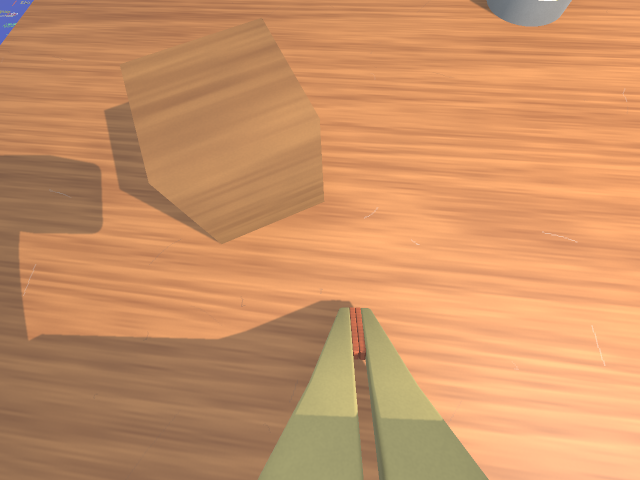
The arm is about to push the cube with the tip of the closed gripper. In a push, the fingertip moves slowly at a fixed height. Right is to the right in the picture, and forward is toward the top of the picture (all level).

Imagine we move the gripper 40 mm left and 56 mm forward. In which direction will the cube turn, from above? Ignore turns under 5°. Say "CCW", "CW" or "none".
none

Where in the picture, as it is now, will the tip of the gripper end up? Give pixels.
(272, 199)

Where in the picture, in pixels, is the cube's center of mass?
(239, 144)

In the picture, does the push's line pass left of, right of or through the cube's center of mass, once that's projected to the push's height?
Through it

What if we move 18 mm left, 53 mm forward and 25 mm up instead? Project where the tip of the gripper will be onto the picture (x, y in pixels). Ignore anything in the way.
(309, 177)

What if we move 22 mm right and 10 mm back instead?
(408, 333)

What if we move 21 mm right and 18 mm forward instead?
(398, 269)

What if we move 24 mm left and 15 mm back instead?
(299, 347)
